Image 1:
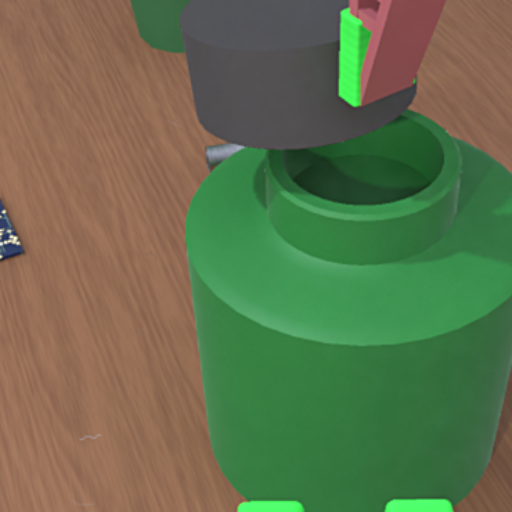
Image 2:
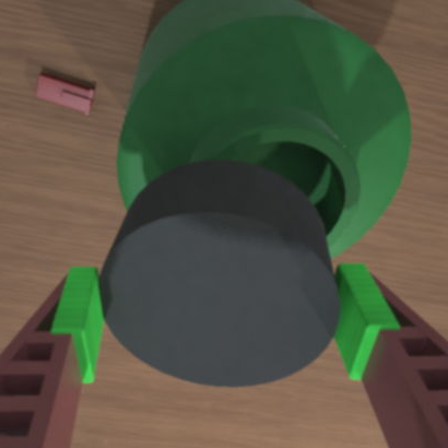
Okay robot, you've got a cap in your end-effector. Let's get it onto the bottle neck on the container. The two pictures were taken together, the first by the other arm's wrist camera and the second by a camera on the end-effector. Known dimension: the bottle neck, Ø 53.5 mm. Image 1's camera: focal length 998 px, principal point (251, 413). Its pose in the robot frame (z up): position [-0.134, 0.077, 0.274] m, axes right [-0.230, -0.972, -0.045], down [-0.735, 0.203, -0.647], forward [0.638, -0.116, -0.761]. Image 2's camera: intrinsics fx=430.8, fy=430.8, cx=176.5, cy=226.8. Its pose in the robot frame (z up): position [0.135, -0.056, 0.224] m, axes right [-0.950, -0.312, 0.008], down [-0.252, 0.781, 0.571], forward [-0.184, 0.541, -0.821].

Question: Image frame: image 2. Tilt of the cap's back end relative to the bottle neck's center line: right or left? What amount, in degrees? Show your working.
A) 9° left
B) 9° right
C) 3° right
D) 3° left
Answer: Leading end at (220, 250)
20 mm back along its center line: (215, 297)
If it were straight, that would be at (228, 298)
The difference has a component of 12.0 px left
At about 3.86 px/mm, that's 12.0 / 3.86 = 3.1 mm
Its back end leans asin(3.1 / 20) = 9° that way, so its leading end points right
Answer: A
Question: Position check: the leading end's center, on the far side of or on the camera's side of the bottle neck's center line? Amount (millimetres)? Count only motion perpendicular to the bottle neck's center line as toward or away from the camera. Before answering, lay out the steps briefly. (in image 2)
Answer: Image 2: leading end at (220, 250), bottle neck at (273, 207)
Image 1: leading end at (305, 96), bottle neck at (362, 155)
Let g be the gap along the axis, d the offset away from image 2's camera, and s the offset to the right in image 2
s ≈ -18.3 mm
In image 2 it looks 6.9 mm out along the axis: 0.57 g + 0.82 d + 0.1 s = 6.9
In image 1 it looks 14.9 mm out along the axis: 0.82 g - 0.46 d - 0.34 s = 14.9
Solving: g = 11.9 mm, d = 2.4 mm
Answer: 2.4 mm to the far side
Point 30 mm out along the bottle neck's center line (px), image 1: (367, 53)
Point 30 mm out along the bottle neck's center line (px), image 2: (296, 270)
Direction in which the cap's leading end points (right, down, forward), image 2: [0.15, -0.57, 0.81]
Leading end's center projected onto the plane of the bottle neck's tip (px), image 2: (217, 227)
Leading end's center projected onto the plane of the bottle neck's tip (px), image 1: (305, 134)
